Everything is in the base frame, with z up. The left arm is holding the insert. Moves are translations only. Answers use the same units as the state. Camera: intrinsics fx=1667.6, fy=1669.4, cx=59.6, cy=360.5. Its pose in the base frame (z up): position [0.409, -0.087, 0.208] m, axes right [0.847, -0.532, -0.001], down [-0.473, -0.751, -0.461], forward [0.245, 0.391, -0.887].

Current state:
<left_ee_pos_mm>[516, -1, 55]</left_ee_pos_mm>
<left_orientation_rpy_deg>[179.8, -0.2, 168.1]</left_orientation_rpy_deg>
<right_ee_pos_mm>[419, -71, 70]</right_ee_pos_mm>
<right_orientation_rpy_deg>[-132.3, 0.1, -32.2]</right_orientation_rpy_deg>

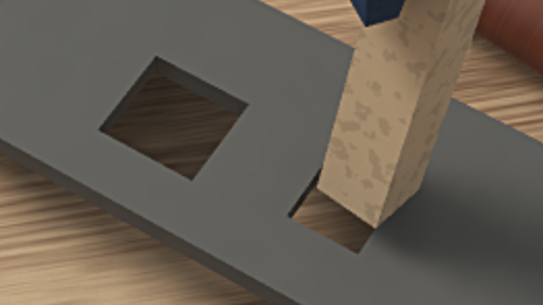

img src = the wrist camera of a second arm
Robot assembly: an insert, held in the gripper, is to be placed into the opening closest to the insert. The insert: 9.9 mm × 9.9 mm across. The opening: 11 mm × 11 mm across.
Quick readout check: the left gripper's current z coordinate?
55
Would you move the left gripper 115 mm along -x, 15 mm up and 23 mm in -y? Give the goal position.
[401, -24, 70]
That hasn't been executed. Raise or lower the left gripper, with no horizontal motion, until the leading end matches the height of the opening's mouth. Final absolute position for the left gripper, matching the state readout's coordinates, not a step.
[516, -1, 52]
